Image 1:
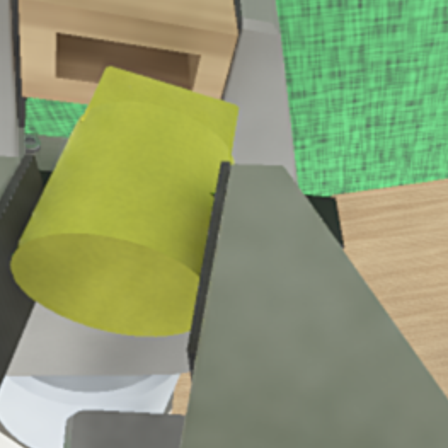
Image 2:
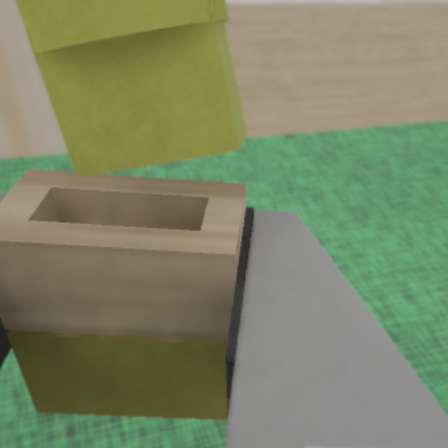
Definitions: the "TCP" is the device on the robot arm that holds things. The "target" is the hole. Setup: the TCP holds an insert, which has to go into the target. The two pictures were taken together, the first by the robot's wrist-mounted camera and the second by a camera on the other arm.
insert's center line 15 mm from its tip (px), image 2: (130, 28)
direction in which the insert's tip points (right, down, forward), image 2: [0.16, 0.88, 0.45]
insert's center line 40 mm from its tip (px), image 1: (121, 267)
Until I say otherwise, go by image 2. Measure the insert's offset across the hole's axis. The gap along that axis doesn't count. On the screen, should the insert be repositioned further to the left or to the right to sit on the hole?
It should be repositioned further to the left.
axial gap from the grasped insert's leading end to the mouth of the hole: 8 mm
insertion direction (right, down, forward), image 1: [-0.15, -0.88, 0.45]
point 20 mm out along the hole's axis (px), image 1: (132, 161)
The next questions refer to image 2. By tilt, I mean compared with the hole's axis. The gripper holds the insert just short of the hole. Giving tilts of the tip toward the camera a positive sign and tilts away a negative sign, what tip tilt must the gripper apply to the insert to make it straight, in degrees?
-18°
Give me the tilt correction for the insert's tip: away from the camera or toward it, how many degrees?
Away from the camera, 18°
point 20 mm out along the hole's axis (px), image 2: (98, 53)
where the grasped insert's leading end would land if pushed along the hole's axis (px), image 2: (170, 211)
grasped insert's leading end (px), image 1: (170, 106)
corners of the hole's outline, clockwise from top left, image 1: (55, 32), (201, 55), (191, 96), (55, 77)
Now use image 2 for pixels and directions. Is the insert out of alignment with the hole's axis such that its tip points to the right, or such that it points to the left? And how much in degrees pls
right, 9°
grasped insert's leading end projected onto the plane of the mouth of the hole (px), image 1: (168, 72)
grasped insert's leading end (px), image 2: (165, 158)
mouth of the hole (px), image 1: (128, 66)
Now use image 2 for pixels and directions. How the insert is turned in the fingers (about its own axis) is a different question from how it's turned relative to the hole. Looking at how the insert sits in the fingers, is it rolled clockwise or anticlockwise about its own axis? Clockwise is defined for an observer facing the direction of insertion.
clockwise
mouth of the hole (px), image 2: (123, 208)
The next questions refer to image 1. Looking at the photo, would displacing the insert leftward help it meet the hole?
Yes
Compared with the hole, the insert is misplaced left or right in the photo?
Right
